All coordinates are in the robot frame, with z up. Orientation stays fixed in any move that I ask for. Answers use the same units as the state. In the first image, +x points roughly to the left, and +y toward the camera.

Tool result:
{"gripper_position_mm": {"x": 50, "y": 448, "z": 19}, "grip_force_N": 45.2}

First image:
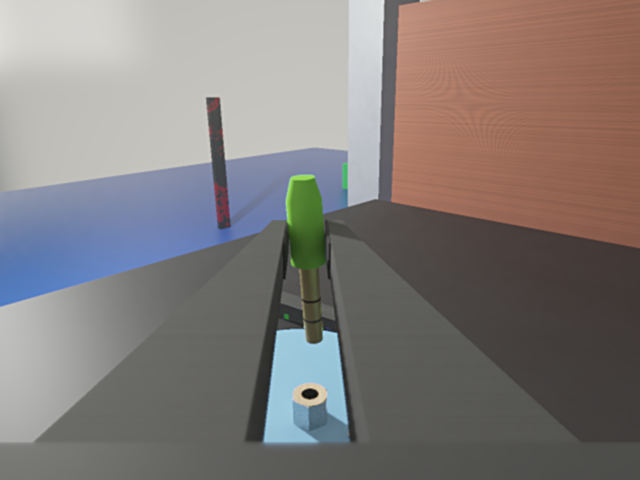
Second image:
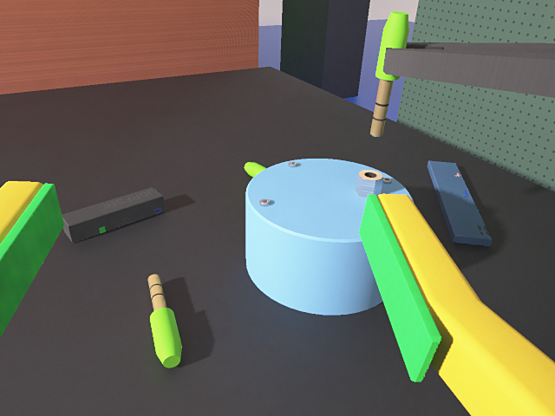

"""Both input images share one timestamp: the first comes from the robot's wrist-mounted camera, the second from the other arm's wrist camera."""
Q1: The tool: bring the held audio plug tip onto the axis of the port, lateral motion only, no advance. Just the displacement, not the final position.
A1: {"x": 2, "y": 1, "z": 0}

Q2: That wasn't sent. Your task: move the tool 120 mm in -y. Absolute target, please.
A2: {"x": 50, "y": 328, "z": 19}
